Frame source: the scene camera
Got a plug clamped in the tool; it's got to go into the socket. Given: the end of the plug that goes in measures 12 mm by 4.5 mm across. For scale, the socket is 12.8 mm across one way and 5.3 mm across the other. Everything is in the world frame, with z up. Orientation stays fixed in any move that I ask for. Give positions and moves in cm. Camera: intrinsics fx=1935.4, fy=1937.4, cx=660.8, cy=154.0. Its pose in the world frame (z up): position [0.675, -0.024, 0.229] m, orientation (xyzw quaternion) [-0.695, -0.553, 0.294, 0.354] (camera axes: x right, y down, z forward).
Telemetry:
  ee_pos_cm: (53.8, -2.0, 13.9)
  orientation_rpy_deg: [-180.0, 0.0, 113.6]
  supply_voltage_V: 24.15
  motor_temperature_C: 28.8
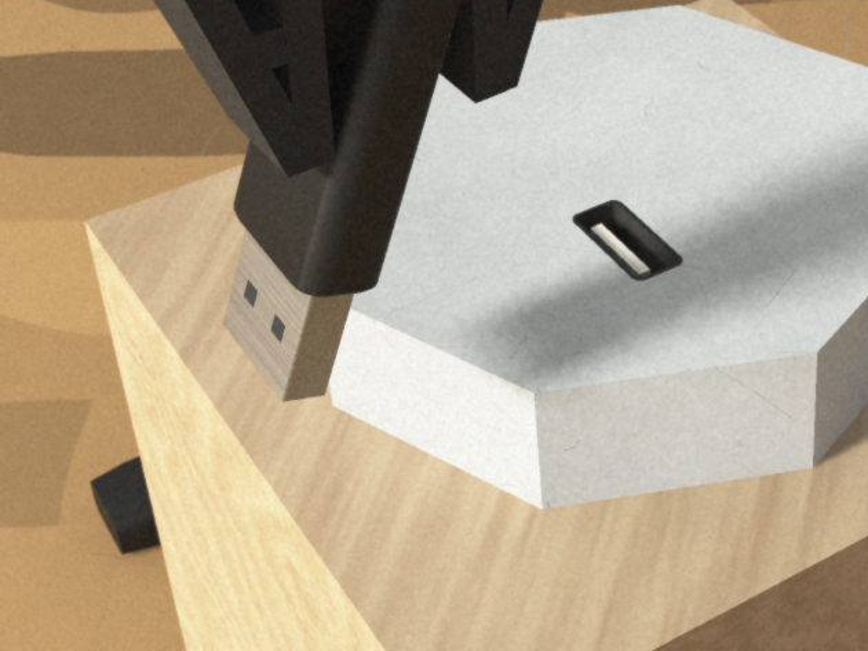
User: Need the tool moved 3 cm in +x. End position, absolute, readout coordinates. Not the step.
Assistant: (56.8, -2.0, 13.9)
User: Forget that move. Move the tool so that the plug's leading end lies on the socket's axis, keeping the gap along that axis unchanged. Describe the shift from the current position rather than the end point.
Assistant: (-2.4, 3.7, 0.0)
